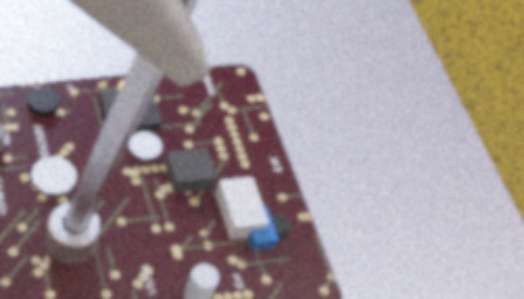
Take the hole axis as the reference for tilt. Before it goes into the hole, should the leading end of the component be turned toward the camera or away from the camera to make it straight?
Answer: toward

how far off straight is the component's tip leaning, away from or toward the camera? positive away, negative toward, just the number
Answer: +4°

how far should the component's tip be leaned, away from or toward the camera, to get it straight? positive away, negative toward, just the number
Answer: -4°

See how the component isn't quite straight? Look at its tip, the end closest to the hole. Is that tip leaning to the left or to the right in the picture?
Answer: Left

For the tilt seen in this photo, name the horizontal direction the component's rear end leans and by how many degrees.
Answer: Right, 8°

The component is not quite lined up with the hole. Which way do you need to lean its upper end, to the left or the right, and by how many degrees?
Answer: To the left, 8°
